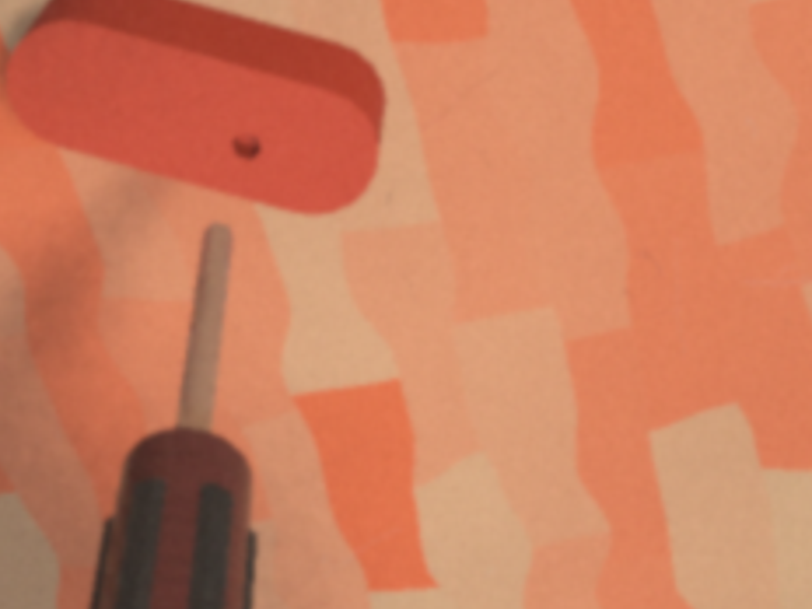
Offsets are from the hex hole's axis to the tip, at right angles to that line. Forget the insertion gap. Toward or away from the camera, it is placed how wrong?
Too much toward the camera

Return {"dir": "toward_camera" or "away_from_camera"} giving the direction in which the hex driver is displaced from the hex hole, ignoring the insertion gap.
{"dir": "toward_camera"}

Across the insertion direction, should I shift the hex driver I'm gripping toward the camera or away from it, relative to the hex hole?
I should shift it away from the camera.

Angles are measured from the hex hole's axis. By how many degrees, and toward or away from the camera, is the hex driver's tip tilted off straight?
2.6 degrees, toward the camera.

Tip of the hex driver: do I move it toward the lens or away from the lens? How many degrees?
Away from the lens, 2.6°

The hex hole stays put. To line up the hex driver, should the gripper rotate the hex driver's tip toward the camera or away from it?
Rotate the tip 2.6° away from the camera.

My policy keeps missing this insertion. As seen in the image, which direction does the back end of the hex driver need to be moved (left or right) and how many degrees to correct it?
Left, 4.9 degrees

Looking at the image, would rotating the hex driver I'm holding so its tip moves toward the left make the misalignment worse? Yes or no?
Yes

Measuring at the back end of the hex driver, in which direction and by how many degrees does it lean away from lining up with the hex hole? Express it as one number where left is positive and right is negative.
-4.9°
